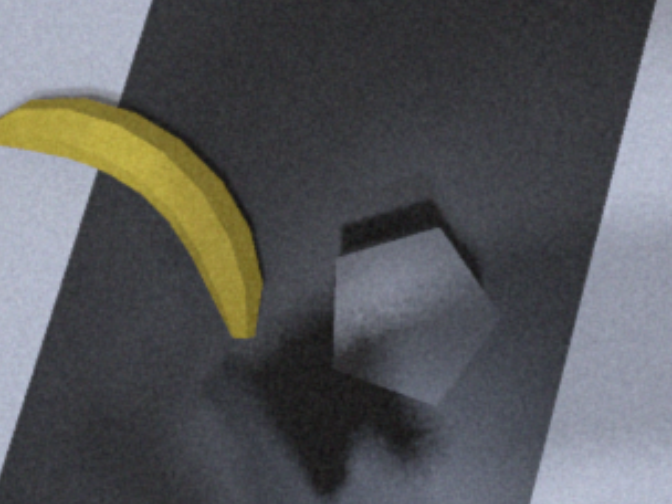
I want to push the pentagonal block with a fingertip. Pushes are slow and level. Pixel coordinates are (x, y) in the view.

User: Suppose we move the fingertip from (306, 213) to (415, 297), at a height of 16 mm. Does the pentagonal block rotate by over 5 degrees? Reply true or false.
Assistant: false
